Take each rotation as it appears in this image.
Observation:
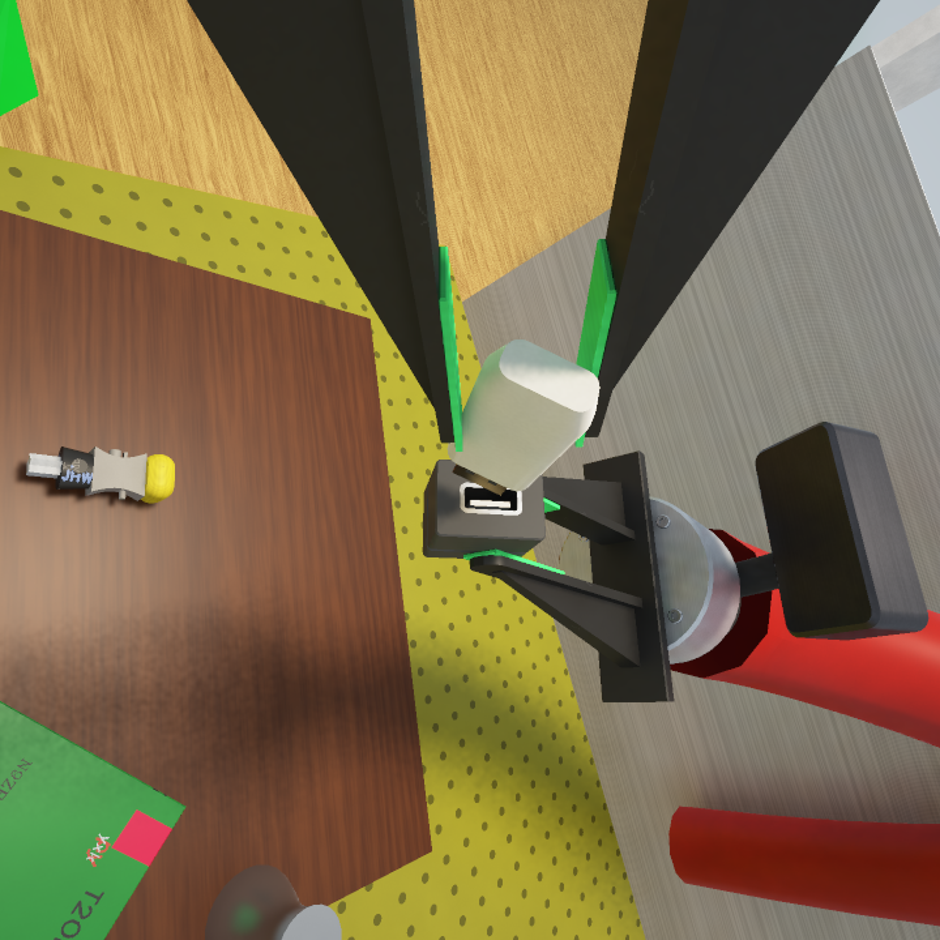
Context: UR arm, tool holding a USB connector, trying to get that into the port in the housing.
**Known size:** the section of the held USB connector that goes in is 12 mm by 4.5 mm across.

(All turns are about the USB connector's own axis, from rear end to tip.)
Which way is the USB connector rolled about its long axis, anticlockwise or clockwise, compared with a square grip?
Clockwise
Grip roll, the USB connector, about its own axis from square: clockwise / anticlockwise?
Clockwise
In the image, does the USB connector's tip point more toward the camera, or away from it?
Away
